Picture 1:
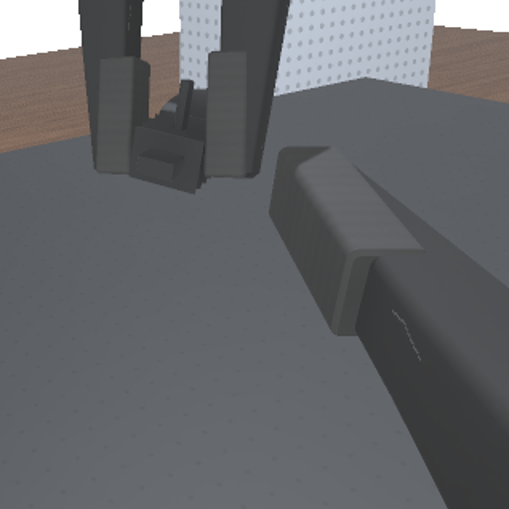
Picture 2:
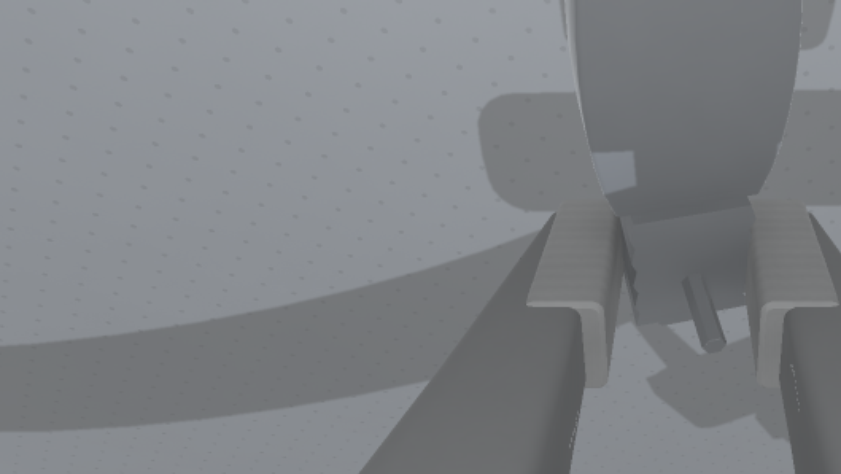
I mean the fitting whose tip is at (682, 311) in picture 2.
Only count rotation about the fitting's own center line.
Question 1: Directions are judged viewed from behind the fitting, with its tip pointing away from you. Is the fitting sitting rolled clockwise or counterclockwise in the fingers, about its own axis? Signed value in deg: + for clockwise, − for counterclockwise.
-13

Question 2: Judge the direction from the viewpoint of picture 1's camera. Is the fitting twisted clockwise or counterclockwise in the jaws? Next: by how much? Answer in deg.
13° clockwise
